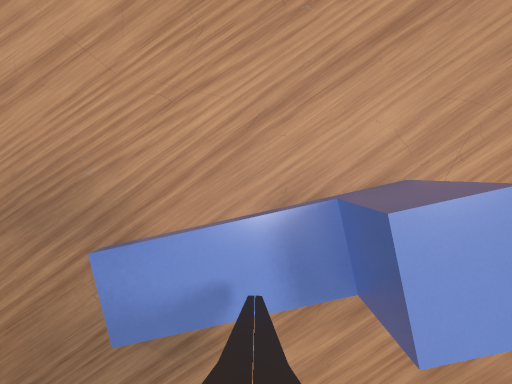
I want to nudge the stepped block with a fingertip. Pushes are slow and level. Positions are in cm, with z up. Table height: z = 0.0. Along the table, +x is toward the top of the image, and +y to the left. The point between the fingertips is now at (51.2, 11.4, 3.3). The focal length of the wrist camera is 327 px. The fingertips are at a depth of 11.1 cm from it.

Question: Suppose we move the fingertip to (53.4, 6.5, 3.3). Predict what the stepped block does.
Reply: It slides along with almost no turn.

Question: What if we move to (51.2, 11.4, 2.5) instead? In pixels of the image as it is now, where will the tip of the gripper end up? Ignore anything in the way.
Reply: (254, 296)

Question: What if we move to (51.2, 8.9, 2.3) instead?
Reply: (321, 296)

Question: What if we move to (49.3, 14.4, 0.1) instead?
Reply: (187, 318)

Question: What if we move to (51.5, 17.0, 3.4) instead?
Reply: (86, 297)
